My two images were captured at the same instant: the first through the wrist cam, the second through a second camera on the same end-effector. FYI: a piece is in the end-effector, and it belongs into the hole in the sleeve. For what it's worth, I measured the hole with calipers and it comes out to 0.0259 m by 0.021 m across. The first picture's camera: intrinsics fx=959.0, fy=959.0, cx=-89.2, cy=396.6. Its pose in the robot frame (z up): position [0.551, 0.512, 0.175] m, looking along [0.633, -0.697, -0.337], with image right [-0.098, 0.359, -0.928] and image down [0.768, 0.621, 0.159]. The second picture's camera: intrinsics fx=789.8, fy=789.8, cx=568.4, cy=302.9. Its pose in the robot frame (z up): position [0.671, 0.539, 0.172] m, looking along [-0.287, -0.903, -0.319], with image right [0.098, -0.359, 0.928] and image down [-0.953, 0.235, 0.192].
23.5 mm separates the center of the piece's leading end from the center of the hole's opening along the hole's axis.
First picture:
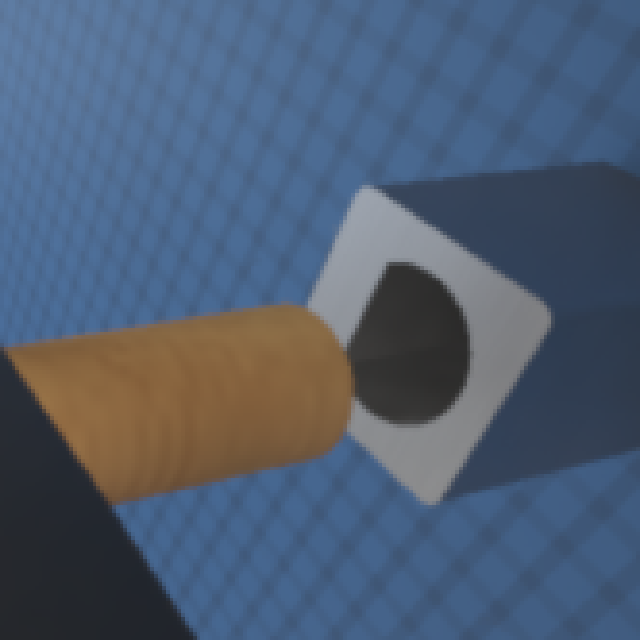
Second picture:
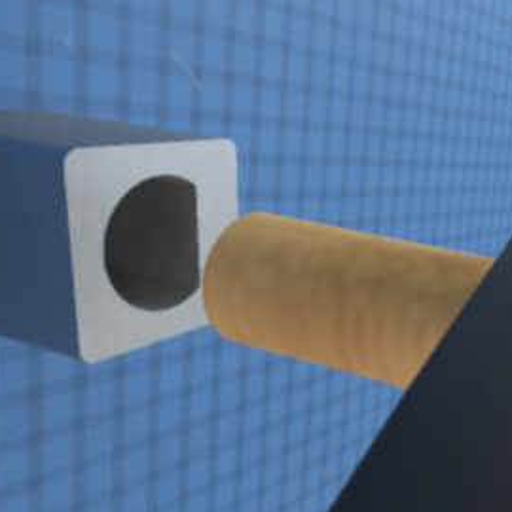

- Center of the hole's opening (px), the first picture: x=396, y=344
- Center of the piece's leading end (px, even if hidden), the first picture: x=297, y=380
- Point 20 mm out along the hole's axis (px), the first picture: x=294, y=363
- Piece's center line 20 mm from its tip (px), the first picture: x=181, y=403
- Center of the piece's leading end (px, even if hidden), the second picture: x=247, y=276
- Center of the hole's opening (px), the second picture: x=164, y=243
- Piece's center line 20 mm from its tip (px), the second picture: x=344, y=299
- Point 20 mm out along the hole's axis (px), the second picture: x=250, y=262
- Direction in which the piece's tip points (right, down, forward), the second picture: [-0.93, -0.20, 0.32]
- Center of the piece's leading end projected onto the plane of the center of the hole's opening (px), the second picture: x=144, y=253
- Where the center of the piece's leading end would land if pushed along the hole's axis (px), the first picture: x=420, y=357
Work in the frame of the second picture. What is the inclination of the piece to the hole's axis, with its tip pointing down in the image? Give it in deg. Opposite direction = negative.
0
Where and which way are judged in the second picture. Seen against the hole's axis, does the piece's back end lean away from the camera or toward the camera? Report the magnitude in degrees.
0 deg
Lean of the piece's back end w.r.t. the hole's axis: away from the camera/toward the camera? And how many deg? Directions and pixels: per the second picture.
0 deg
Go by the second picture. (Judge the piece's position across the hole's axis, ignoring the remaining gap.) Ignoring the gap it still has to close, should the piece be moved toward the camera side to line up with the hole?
No
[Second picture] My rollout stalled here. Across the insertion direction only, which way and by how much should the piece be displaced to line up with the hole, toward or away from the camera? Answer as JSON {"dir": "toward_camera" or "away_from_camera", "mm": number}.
{"dir": "away_from_camera", "mm": 3.9}
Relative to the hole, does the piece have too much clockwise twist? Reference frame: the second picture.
No.
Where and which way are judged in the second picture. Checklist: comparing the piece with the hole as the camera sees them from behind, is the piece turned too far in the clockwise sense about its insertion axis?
No
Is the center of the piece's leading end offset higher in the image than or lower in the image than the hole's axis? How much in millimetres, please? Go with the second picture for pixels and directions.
Lower, 2.4 mm
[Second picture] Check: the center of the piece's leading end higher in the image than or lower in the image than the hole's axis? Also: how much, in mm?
Lower, 2.4 mm
